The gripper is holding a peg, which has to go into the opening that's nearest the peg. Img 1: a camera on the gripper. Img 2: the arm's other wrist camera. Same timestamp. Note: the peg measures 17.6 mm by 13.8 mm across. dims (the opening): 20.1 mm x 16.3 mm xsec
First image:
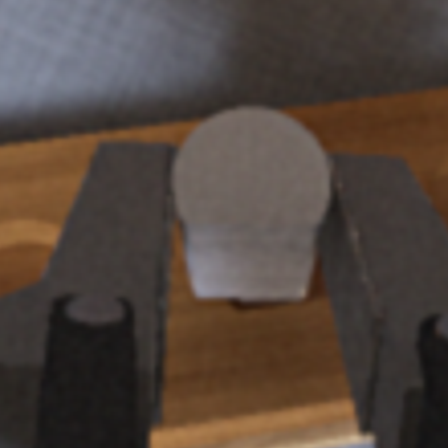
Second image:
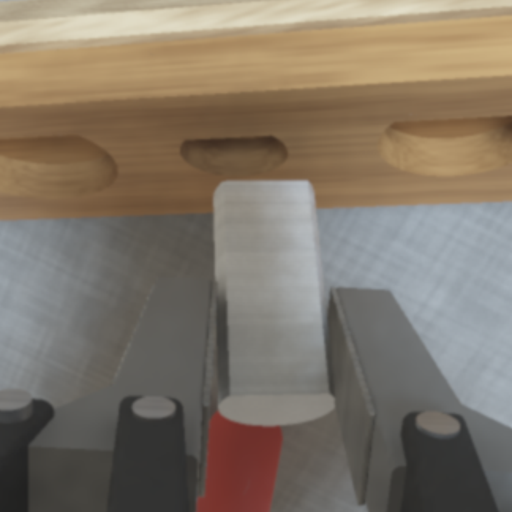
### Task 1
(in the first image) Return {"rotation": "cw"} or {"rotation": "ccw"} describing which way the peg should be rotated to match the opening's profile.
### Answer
{"rotation": "ccw"}

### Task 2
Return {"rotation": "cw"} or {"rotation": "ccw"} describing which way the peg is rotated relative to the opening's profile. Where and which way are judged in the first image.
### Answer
{"rotation": "cw"}

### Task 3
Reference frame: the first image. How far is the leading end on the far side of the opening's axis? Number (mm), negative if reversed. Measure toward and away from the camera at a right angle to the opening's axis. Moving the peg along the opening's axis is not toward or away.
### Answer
-5.4

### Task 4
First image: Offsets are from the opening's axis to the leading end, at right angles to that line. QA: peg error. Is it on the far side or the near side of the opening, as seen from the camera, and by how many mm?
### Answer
Near side, 5.4 mm

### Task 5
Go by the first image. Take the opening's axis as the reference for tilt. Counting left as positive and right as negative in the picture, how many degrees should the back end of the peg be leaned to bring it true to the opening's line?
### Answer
-2°

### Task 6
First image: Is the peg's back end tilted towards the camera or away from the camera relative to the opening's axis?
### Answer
towards

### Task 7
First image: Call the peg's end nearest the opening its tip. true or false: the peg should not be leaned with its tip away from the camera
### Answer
true
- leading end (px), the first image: (249, 263)
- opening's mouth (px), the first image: (280, 266)
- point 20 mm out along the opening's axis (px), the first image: (293, 206)
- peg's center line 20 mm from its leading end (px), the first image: (250, 224)
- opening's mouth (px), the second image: (234, 153)
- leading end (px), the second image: (263, 197)
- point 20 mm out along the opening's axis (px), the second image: (230, 255)
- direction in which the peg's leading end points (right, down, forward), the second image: [-0.03, -0.83, 0.55]
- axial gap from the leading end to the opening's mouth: 10.6 mm
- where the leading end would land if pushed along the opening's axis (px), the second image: (264, 143)
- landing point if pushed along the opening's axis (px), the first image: (244, 292)
